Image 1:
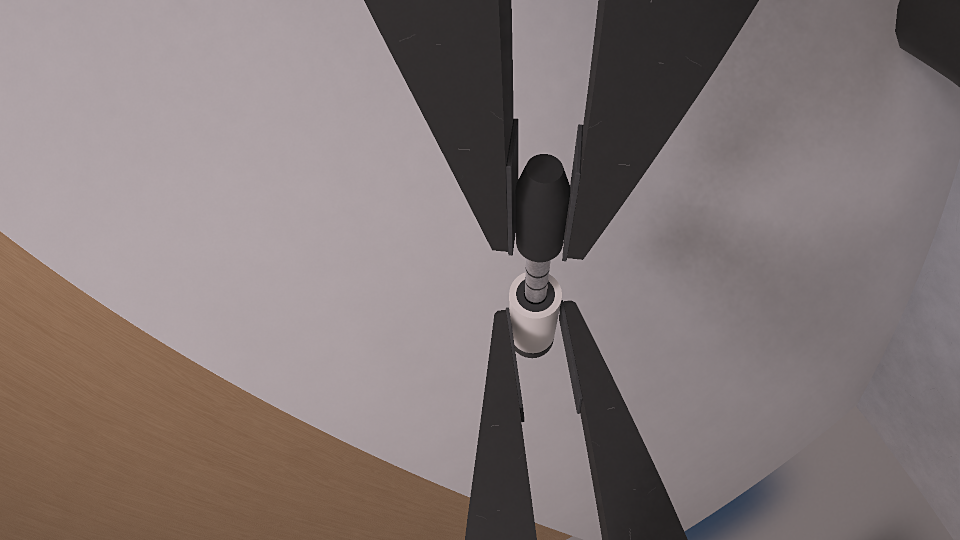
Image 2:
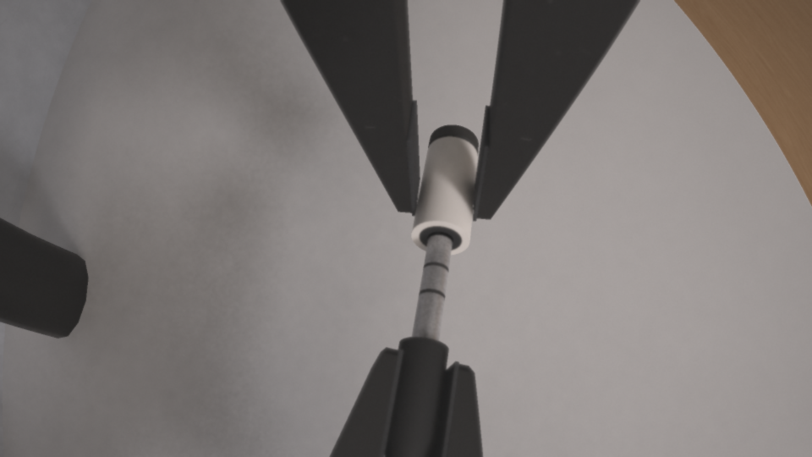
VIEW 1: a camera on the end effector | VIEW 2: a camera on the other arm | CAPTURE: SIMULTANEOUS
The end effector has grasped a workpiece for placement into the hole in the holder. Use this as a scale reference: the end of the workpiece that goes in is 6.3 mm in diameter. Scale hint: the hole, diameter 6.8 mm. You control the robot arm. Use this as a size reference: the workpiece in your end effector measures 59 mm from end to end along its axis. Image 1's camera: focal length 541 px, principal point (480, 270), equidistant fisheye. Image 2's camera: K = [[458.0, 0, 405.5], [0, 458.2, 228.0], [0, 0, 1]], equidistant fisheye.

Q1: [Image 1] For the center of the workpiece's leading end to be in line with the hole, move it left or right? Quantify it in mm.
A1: 0.0 mm
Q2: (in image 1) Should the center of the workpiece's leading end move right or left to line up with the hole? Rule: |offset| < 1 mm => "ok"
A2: ok
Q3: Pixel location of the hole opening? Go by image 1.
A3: (535, 294)
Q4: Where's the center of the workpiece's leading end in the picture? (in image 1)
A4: (535, 293)
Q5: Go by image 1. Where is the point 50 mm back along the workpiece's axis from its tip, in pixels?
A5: (542, 193)
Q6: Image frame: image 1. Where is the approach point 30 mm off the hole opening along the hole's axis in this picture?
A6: (539, 241)
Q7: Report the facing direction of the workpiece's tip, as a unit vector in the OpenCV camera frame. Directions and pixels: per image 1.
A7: [0.06, 0.46, 0.89]
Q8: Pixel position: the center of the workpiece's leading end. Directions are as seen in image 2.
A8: (440, 239)
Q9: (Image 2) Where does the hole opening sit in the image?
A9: (440, 239)
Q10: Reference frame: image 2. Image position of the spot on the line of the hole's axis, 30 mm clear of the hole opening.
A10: (424, 346)
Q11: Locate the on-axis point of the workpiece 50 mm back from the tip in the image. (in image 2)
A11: (410, 431)
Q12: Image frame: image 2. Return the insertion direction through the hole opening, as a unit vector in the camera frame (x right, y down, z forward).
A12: [0.16, -0.80, 0.58]
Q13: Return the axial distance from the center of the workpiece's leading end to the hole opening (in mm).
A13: 0.2 mm
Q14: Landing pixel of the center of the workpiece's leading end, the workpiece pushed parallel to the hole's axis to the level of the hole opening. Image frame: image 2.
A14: (440, 238)
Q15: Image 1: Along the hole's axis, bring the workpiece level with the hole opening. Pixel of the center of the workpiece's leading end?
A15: (535, 294)
